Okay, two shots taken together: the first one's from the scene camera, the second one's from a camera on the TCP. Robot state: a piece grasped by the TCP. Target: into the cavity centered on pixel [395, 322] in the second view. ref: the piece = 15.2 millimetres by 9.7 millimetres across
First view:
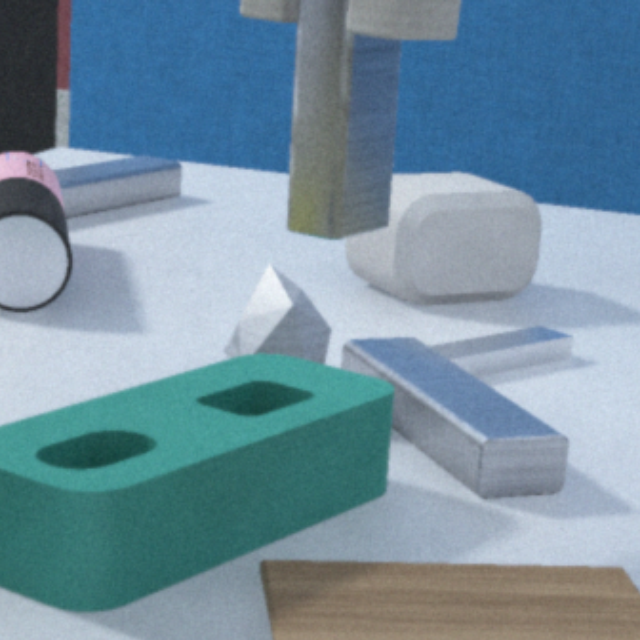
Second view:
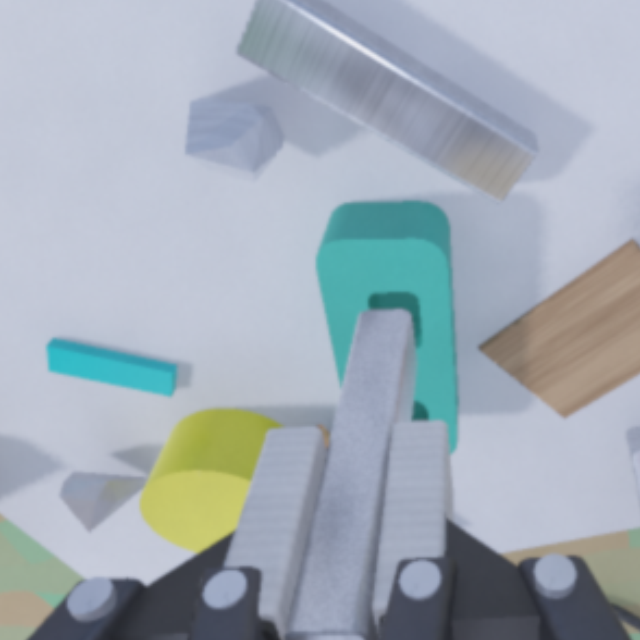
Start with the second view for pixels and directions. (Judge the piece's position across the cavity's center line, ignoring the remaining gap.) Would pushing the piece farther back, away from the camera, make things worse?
No
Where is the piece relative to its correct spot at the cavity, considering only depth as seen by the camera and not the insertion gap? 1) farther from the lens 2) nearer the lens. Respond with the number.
2
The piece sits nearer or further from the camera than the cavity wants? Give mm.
Nearer, 15.0 mm.
